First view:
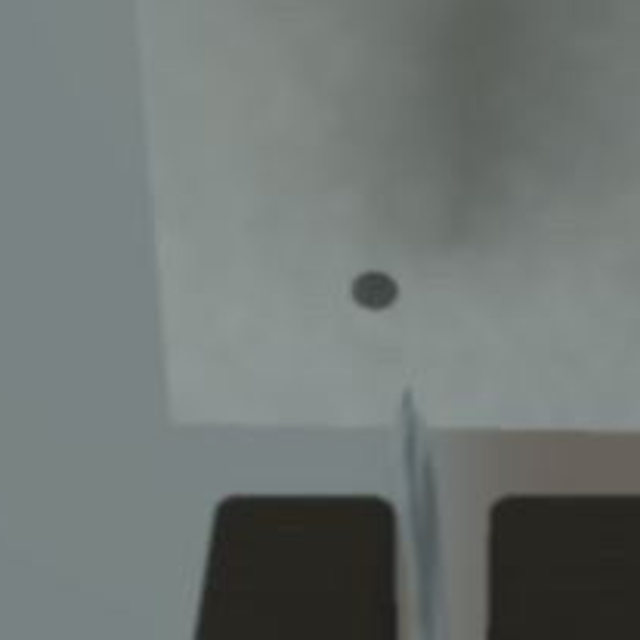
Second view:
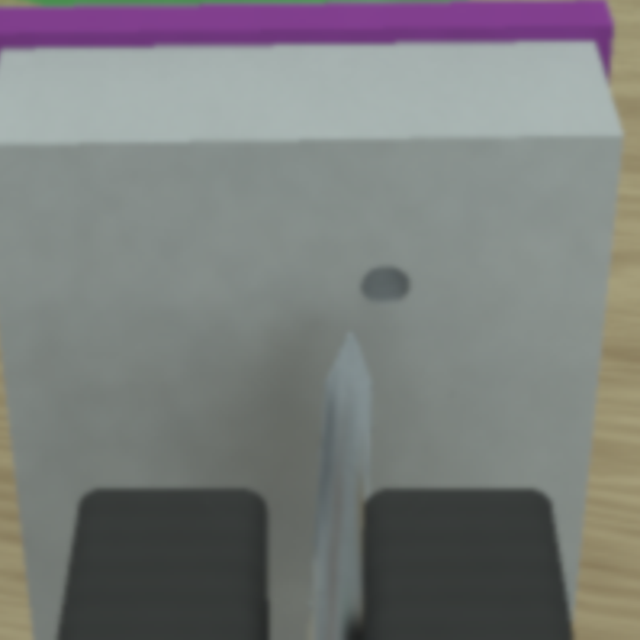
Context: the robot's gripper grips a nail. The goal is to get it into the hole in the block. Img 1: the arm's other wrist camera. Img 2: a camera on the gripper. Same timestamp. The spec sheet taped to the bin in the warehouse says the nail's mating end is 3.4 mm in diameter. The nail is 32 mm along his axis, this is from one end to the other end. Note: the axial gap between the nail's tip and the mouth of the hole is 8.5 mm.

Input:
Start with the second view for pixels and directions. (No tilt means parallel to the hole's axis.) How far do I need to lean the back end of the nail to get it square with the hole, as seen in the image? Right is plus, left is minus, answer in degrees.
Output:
5°

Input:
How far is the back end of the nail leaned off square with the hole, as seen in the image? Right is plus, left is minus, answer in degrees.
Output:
-5°

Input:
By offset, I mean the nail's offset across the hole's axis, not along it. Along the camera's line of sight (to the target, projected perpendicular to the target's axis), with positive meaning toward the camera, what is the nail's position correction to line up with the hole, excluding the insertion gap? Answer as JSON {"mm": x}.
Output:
{"mm": -3.1}

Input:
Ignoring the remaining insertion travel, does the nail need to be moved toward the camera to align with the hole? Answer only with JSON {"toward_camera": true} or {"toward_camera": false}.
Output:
{"toward_camera": false}
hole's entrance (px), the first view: (374, 290)
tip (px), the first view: (407, 391)
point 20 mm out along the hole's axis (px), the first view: (356, 469)
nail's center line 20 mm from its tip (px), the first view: (419, 596)
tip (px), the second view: (351, 335)
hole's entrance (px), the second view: (385, 285)
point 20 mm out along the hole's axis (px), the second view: (403, 486)
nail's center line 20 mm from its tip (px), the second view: (338, 562)
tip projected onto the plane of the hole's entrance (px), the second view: (346, 257)
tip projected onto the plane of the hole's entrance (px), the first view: (412, 320)

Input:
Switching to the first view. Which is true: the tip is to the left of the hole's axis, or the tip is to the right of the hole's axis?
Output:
right

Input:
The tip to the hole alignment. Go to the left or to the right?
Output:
left
